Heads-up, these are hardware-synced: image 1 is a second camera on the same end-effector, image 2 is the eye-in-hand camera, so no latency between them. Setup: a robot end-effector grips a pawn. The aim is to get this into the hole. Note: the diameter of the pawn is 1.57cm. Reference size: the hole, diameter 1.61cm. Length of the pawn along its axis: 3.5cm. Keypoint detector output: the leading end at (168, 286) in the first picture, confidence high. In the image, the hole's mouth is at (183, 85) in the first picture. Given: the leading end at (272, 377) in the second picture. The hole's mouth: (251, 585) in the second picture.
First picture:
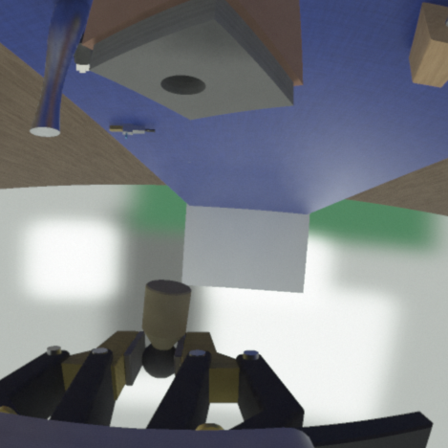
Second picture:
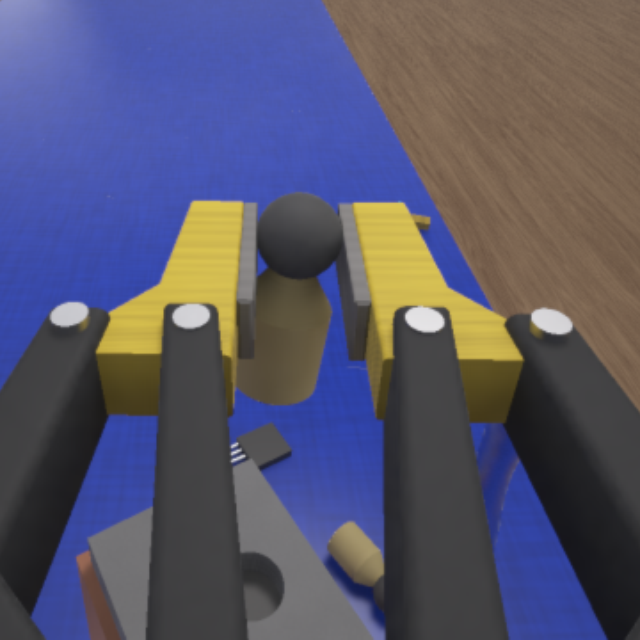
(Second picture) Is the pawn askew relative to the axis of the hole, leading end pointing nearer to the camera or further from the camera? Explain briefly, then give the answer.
Leading end at (272, 377)
30 mm back along its center line: (300, 227)
If it were straight, that would be at (286, 240)
The difference has a component of 17.9 px further from the camera
At about 3.57 px/mm, that's 17.9 / 3.57 = 5.0 mm
Its back end leans asin(5.0 / 30) = 10° that way, so its leading end points nearer to the camera
Answer: nearer

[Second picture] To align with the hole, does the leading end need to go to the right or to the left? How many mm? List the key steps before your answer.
Leading end at (272, 377), hole at (251, 585)
Gap along the axis ≈ 71.2 mm
Pushed straight in, it lands at (250, 584)
Its miss has a component of 0.4 px to the left
Scale that way ≈ 4.17 px/mm
Offset = 0.4 / 4.17 = 0.1 mm
Answer: right, 0.1 mm

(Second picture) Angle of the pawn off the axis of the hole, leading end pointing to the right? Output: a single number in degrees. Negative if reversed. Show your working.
Leading end at (272, 377)
30 mm back along its center line: (300, 227)
If it were straight, that would be at (286, 240)
The difference has a component of 13.1 px to the right
At about 6.38 px/mm, that's 13.1 / 6.38 = 2.1 mm
Its back end leans asin(2.1 / 30) = 4° that way, so its leading end points to the left
Answer: -4
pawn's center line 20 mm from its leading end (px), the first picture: (162, 339)
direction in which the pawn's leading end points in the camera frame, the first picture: [0.14, -0.95, -0.28]
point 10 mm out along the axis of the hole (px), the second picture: (253, 562)
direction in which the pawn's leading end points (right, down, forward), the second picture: [-0.14, 0.91, 0.39]
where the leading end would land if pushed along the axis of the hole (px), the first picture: (183, 85)
